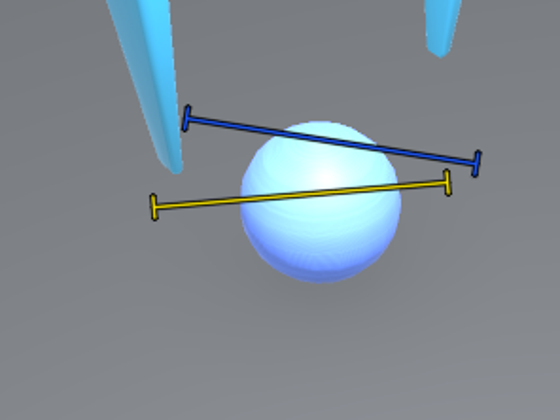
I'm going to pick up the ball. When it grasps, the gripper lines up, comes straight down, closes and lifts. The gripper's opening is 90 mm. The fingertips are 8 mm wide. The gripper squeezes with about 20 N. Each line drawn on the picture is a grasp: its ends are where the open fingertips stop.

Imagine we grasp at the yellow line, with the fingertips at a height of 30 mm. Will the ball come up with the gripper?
Yes.
